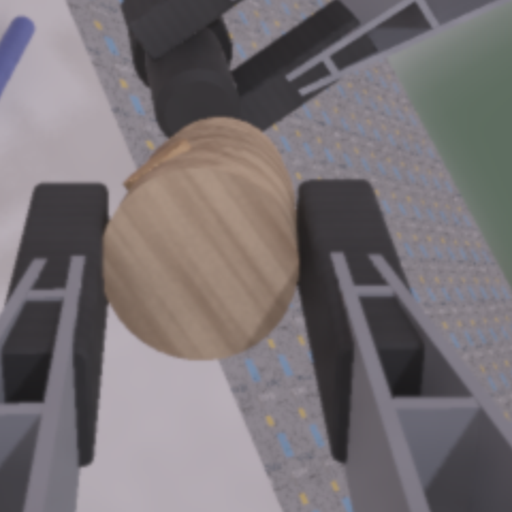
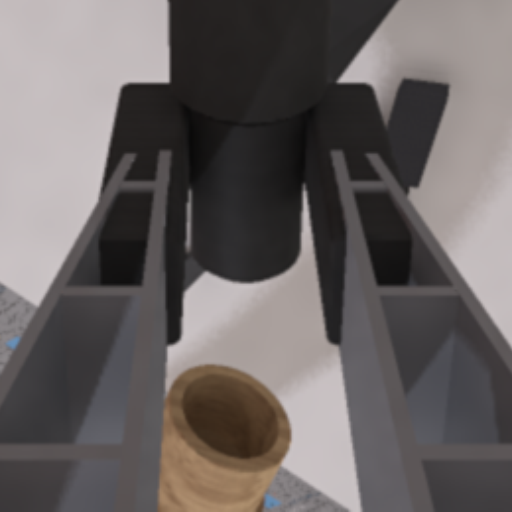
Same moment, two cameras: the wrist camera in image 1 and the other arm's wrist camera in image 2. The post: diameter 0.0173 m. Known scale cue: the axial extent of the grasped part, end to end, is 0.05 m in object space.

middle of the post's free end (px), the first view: (198, 112)
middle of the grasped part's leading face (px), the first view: (220, 182)
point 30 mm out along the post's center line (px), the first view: (219, 185)
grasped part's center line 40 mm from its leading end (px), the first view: (204, 245)
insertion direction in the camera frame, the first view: [-0.11, -0.42, 0.90]
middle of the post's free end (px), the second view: (245, 254)
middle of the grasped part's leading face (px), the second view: (230, 414)
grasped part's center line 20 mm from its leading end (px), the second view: (192, 491)
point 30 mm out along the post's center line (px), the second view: (243, 395)
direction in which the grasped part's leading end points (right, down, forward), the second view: [0.34, -0.84, -0.42]
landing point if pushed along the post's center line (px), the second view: (232, 259)
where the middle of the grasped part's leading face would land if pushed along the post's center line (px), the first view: (197, 101)
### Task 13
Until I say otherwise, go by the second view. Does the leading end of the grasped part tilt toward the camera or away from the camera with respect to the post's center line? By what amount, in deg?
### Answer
away, 1°
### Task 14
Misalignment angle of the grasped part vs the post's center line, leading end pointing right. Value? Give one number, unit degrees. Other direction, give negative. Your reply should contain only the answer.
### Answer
20
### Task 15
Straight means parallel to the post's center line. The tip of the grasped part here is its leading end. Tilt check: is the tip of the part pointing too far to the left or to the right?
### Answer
right
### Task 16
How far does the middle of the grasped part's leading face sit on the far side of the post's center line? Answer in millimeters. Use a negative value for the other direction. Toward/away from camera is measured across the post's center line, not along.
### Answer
-1.2
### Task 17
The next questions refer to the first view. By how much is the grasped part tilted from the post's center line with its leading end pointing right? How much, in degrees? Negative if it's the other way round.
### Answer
6
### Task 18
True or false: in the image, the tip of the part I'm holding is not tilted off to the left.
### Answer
True
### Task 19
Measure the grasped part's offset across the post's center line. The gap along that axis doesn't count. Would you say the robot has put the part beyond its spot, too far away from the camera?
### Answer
No
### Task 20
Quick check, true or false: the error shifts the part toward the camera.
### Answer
True
